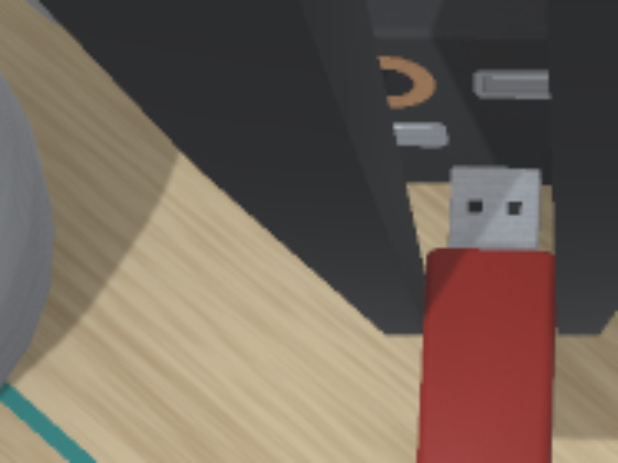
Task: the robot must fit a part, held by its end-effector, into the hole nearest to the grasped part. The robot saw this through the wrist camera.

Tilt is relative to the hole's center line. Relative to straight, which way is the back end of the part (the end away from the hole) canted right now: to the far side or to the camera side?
Far side

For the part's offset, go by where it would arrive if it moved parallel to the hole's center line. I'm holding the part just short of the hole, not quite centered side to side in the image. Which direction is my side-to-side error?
Leftward.

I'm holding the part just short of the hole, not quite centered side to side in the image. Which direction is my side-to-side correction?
Rightward.

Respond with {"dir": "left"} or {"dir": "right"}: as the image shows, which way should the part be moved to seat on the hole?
{"dir": "right"}

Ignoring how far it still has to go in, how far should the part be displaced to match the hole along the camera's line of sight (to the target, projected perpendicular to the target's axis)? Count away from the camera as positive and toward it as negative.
+3 mm
